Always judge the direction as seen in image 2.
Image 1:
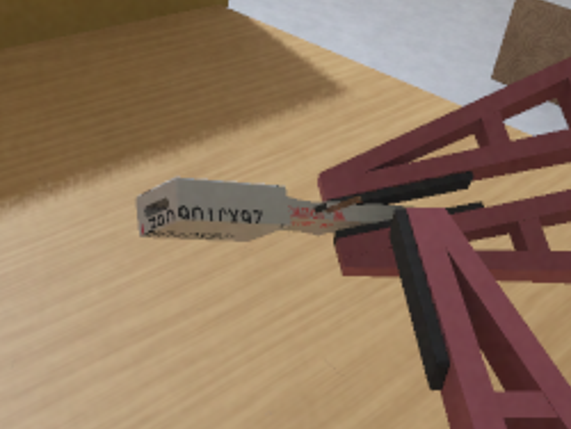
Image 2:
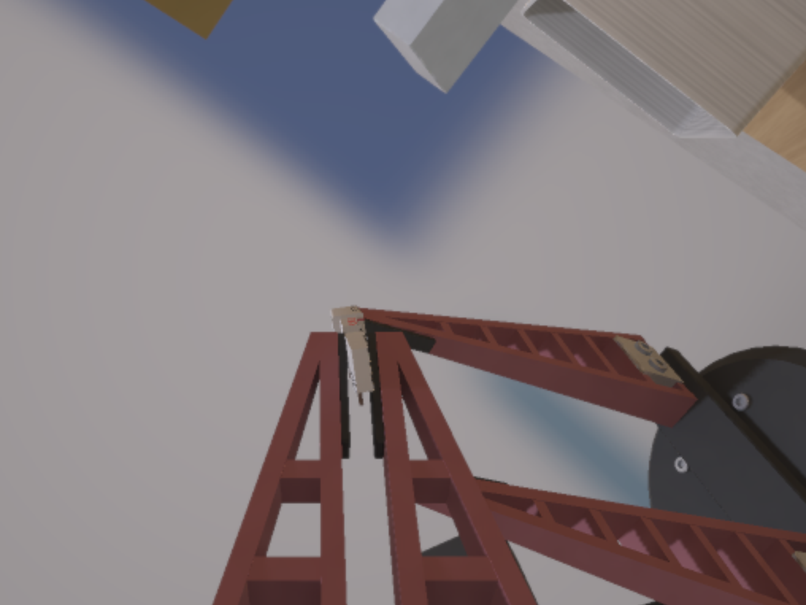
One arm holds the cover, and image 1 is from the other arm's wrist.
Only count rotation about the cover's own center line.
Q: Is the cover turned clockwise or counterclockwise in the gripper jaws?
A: Counterclockwise
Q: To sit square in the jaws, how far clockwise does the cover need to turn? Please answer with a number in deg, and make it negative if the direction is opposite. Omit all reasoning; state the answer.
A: 8
